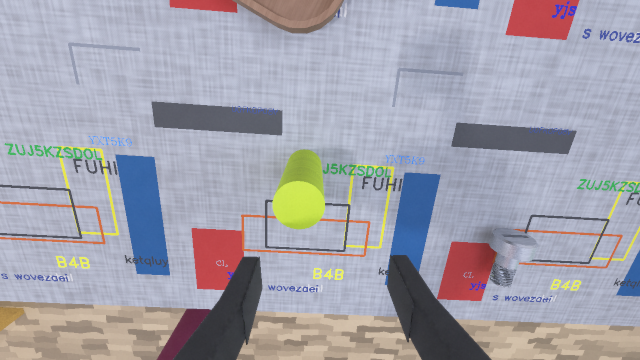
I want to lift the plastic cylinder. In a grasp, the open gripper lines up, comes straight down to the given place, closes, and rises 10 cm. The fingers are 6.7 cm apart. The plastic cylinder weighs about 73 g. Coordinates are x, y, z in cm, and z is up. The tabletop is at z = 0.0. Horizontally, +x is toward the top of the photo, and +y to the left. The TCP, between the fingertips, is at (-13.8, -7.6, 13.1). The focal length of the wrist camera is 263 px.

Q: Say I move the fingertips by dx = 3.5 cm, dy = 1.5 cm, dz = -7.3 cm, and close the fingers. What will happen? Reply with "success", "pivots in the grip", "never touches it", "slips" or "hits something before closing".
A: success

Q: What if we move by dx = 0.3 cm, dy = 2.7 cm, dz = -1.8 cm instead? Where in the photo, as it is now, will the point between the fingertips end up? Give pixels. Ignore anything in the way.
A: (277, 247)

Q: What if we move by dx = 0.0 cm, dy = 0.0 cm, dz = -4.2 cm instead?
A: (322, 232)

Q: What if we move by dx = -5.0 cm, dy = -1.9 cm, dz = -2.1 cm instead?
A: (352, 313)

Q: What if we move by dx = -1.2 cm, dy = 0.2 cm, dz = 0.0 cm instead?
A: (321, 290)
